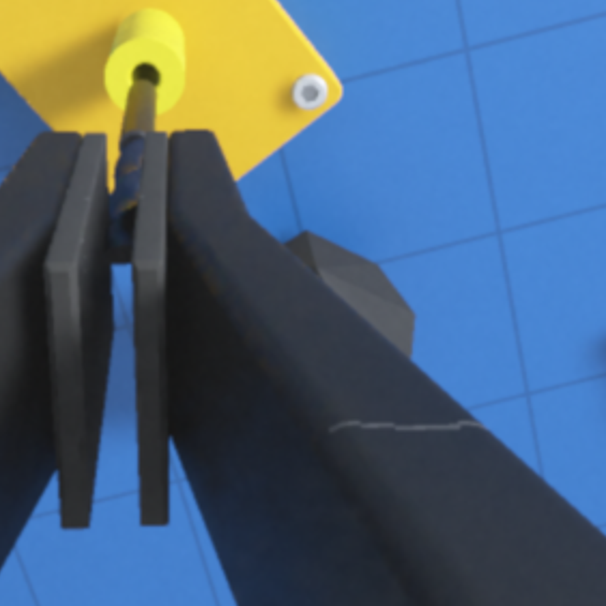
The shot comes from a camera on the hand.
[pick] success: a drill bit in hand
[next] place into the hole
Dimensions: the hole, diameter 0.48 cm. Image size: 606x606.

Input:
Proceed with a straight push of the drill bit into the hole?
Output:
Yes. It's lined up and straight, so push it straight in.
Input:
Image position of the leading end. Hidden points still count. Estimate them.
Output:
(142, 94)
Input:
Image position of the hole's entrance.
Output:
(145, 78)
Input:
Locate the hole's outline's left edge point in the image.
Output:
(129, 78)
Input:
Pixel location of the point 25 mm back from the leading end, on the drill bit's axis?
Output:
(136, 142)
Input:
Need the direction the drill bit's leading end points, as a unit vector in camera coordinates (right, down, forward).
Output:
[-0.06, -0.32, 0.95]
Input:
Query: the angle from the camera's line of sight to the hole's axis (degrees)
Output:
13
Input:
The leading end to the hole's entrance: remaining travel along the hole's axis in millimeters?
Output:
Unclear when looking along the axis: roughly 6 to 23 mm. A look from the side would settle it.
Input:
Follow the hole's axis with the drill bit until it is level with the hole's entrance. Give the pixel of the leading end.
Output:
(144, 78)
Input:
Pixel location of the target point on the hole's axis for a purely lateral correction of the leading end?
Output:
(142, 93)
